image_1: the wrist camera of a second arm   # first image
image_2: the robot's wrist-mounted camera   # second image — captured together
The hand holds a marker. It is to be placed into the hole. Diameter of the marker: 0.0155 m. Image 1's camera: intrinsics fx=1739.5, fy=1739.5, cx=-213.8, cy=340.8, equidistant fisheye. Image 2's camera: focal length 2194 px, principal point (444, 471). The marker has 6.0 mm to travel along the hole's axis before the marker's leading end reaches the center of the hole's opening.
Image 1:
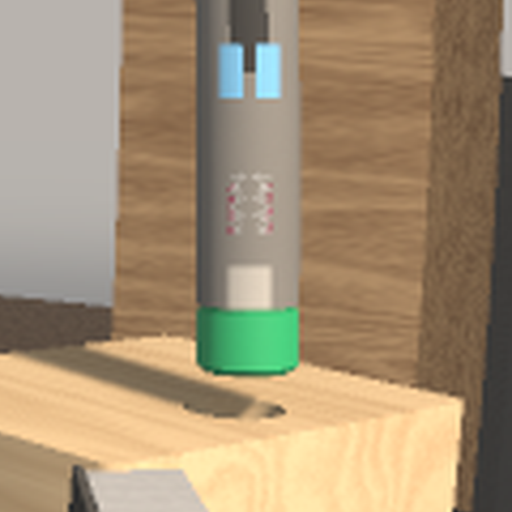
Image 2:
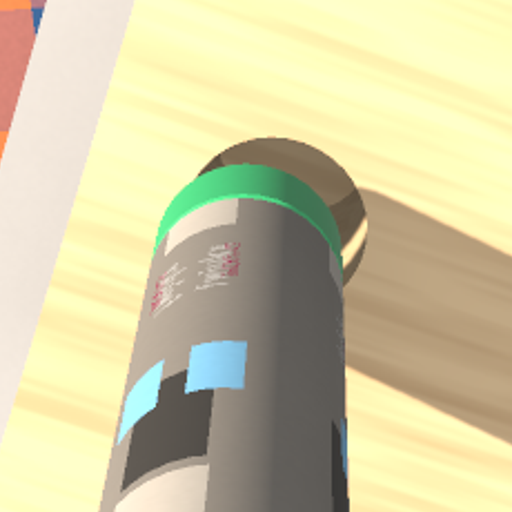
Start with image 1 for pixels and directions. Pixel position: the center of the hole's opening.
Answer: (234, 408)
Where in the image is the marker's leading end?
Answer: (247, 370)
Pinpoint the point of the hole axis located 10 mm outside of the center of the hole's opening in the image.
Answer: (237, 343)
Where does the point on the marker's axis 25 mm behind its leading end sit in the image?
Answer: (248, 204)
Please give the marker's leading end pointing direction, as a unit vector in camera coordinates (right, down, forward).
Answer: [0.02, 0.99, 0.13]
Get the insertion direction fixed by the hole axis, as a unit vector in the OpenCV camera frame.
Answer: [-0.01, 0.98, 0.17]
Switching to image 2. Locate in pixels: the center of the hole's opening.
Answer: (274, 227)
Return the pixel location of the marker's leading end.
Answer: (249, 250)
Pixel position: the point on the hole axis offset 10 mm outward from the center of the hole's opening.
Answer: (266, 264)
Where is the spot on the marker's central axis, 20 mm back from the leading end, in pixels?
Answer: (241, 337)
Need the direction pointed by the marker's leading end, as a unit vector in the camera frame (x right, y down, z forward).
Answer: [-0.05, -0.42, 0.91]
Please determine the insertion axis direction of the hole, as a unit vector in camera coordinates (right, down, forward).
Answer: [0.00, -0.40, 0.92]
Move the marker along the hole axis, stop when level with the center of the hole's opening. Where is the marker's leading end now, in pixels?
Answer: (254, 228)
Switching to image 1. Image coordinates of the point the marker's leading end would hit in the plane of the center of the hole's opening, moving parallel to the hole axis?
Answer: (244, 409)
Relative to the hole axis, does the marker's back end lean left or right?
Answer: left
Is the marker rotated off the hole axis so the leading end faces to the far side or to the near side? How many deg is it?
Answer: 2° to the near side
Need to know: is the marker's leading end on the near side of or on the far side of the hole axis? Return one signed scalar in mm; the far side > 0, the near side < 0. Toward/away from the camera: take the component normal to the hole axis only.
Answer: -0.6
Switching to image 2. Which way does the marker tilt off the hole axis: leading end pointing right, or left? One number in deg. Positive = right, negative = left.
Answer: -3
